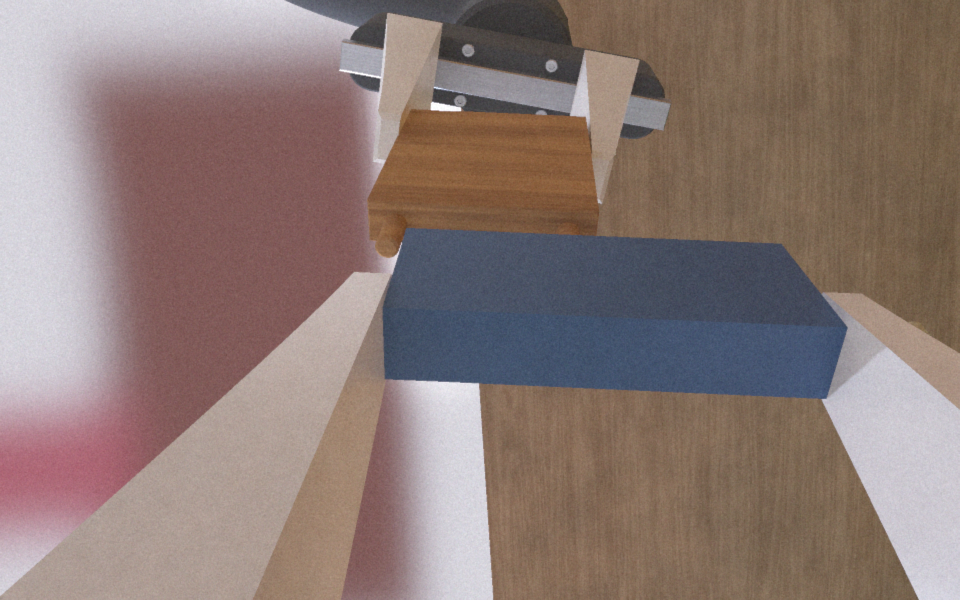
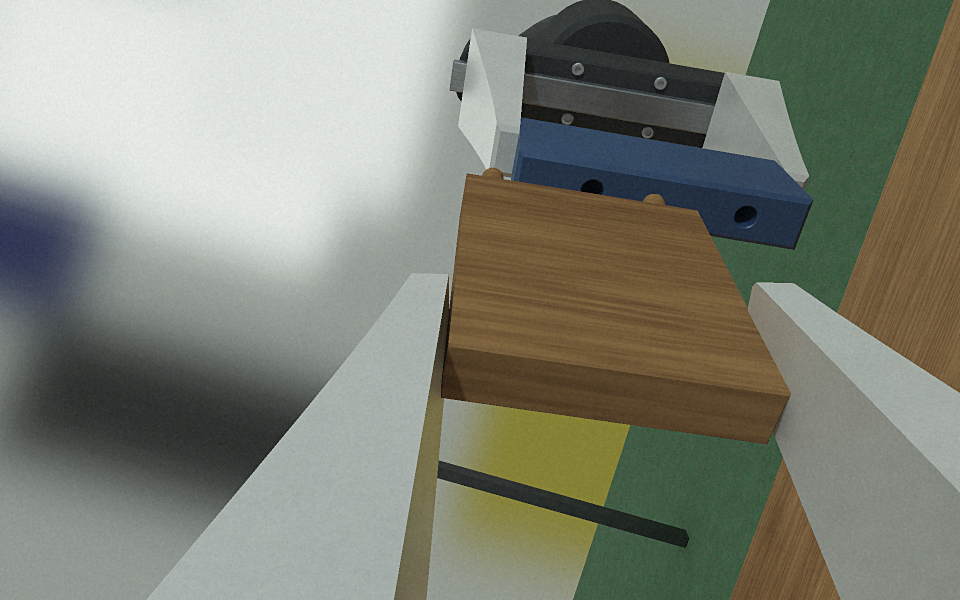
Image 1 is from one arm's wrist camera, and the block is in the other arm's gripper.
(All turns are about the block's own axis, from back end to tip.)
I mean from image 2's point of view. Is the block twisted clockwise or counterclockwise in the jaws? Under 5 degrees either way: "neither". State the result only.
clockwise

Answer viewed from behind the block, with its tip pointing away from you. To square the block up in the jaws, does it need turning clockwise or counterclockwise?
counterclockwise

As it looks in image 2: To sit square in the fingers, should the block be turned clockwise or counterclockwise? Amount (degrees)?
8.1 degrees counterclockwise

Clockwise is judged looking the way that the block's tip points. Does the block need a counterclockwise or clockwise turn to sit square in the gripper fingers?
counterclockwise
